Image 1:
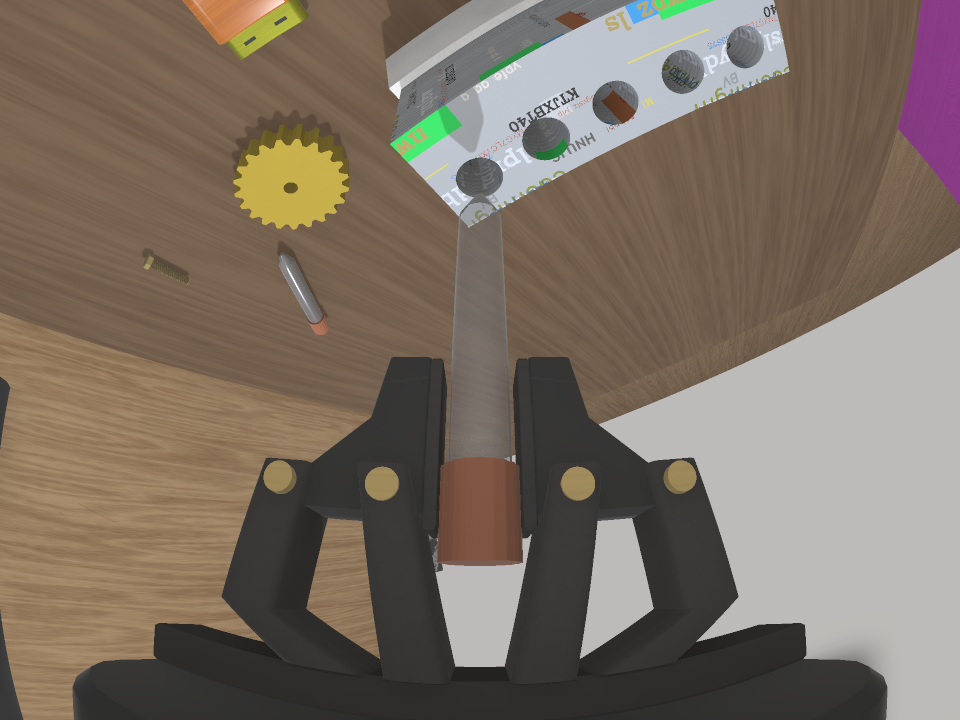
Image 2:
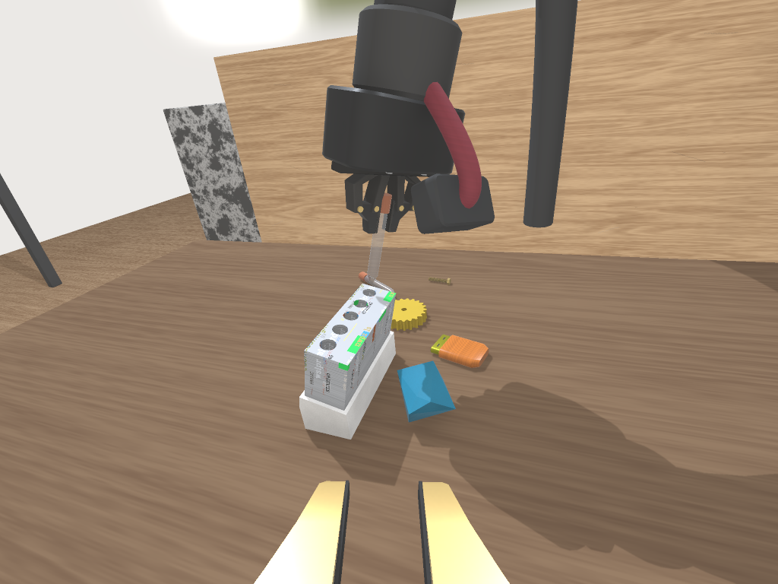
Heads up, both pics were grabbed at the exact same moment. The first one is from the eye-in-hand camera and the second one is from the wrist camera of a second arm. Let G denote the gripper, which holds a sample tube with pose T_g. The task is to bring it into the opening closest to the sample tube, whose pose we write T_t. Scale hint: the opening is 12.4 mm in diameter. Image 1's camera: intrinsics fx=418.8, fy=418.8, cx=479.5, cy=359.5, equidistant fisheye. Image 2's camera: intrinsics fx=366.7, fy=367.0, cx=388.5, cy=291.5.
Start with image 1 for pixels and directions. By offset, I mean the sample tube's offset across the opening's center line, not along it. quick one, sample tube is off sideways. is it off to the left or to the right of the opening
to the left
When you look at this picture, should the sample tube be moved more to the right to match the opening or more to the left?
right
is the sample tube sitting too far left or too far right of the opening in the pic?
too far left
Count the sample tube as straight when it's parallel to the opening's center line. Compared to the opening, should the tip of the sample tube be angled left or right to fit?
Left.
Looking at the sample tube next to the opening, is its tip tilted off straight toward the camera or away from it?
Its tip is tilted off toward the camera.
